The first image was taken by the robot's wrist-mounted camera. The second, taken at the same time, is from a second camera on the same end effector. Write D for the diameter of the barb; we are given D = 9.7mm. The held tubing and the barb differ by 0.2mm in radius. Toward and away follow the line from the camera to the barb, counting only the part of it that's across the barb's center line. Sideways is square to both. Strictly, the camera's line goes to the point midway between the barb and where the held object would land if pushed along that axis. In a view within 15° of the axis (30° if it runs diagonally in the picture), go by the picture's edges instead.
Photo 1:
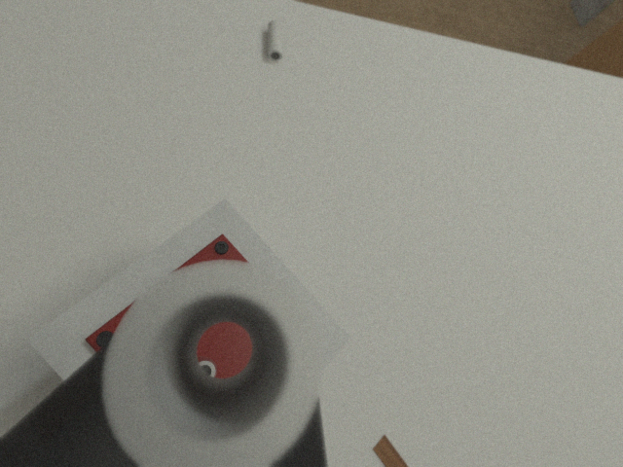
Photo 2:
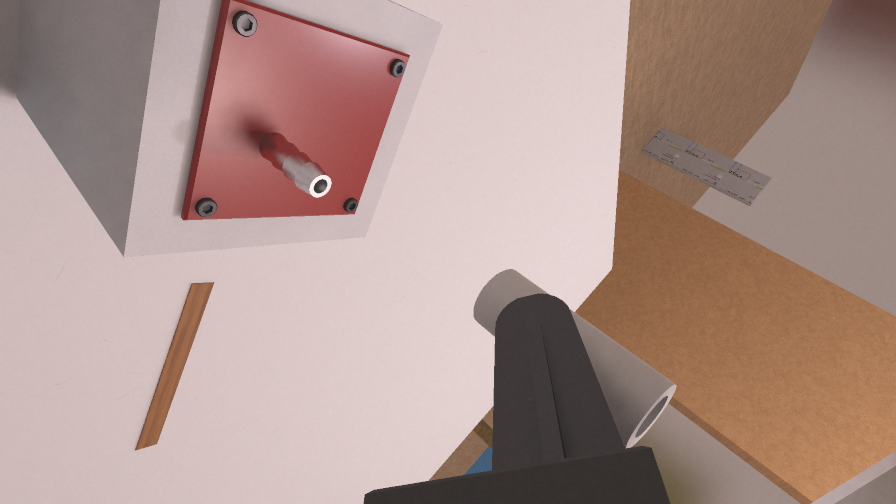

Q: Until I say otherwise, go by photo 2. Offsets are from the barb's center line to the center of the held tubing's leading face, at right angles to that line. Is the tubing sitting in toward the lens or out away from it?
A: out

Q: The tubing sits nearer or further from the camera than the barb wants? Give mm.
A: Further, 1.9 mm.

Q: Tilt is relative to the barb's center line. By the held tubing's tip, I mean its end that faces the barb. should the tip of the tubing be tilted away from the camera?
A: no

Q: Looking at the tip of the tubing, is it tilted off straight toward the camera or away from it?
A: Away

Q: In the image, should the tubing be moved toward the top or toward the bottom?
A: Bottom

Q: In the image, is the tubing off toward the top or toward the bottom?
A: Top
